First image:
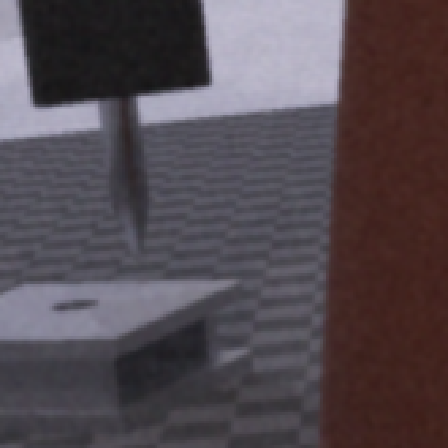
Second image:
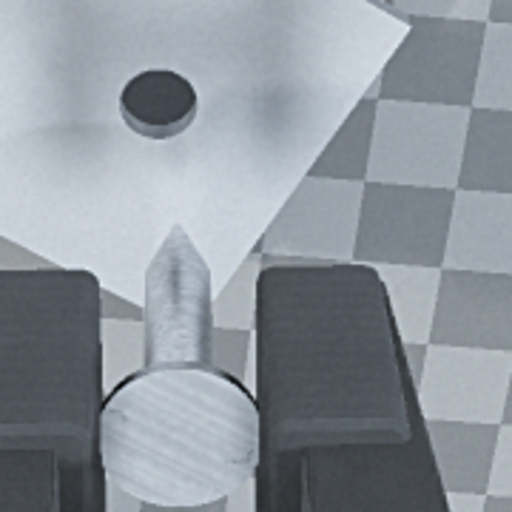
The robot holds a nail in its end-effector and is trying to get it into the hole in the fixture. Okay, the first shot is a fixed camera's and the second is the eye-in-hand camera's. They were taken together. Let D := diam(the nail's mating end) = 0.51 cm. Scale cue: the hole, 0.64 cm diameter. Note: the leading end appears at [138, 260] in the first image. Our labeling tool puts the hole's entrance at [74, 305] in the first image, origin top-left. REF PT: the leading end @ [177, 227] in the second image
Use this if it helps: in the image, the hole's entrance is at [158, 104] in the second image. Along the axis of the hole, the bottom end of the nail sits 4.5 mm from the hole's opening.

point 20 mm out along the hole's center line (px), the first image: [53, 151]
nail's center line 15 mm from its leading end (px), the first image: [123, 145]
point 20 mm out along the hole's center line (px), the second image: [157, 231]
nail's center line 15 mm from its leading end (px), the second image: [178, 331]
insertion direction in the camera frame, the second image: [-0.02, -0.39, 0.92]
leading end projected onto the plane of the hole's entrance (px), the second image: [176, 199]
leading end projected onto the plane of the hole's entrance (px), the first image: [142, 294]
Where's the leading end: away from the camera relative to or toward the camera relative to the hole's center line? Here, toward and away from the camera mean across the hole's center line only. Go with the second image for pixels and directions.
away
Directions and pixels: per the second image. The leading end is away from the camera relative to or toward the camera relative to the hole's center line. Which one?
away
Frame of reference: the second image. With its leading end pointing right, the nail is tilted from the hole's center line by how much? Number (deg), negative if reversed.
0.0
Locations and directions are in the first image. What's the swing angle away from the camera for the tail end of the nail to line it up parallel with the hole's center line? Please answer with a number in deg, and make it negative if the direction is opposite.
0.0
